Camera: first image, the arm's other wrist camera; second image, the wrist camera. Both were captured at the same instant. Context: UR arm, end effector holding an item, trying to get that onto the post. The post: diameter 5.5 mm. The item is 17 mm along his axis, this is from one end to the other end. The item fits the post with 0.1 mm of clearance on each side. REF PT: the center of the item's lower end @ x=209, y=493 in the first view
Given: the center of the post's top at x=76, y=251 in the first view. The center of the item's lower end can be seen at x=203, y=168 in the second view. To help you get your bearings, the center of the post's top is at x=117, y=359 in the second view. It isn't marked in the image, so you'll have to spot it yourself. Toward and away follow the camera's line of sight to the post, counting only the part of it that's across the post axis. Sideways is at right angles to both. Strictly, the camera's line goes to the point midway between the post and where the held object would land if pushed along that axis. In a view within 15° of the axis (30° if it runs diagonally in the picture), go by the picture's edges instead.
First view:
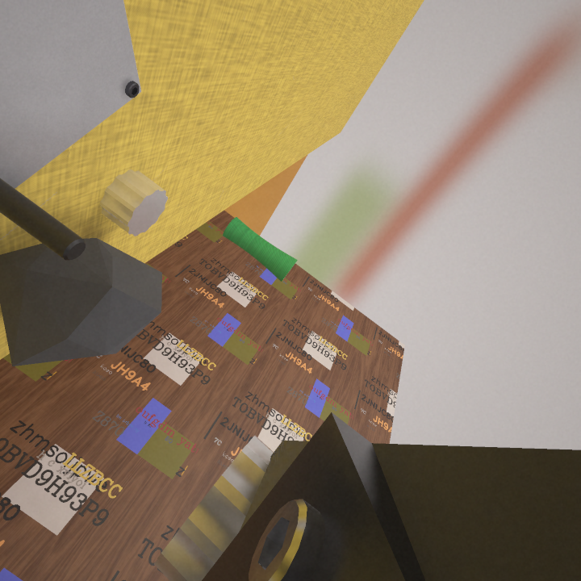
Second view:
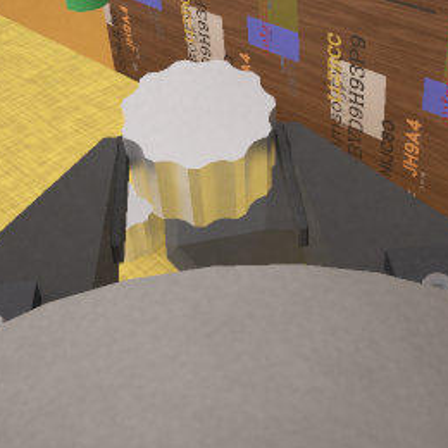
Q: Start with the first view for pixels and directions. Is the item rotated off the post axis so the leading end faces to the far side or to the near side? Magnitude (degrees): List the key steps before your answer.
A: Leading end at x=209, y=493
10 mm back along its center line: x=244, y=526
If it were straight, that would be at x=246, y=519
The difference has a component of 3.1 px to the near side
At about 1.57 px/mm, that's 3.1 / 1.57 = 2.0 mm
Its back end leans asin(2.0 / 10) = 12° that way, so its leading end points to the far side
=> far side, 12°
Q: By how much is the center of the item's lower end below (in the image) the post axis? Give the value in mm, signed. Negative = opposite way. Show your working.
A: Leading end at x=209, y=493, post at x=76, y=251
Gap along the axis ≈ 52.7 mm
Pushed straight on, it lands at x=9, y=349
Its miss has a component of 121.9 px toward the bottom of the picture
Scale that way ≈ 5.32 px/mm
Offset = 121.9 / 5.32 = 22.9 mm
=> 22.9
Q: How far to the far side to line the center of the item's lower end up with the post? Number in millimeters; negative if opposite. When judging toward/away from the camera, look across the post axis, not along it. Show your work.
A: The first view: leading end at x=209, y=493, post at x=76, y=251
The second view: leading end at x=203, y=168, post at x=117, y=359
Let g be the gap along the axis, d the offset away from the first view's camera, and s the offset downward in the first view
s ≈ 22.9 mm
In the first view it looks 51.0 mm out along the axis: 0.89 g + 0.45 d - 0.07 s = 51.0
In the second view it looks 25.9 mm across the axis (right is positive): 0.59 d + 0.81 s = 25.9
Solving: g = 52.8 mm, d = 12.5 mm
=> -12.5
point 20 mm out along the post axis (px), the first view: x=155, y=308
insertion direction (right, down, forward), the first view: [-0.80, -0.60, -0.03]
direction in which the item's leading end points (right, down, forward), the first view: [-0.78, -0.60, 0.19]
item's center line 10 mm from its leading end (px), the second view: x=199, y=135
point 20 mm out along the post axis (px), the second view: x=104, y=302
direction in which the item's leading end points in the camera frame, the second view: [0.04, 0.68, 0.73]
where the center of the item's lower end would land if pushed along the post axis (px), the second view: x=222, y=339
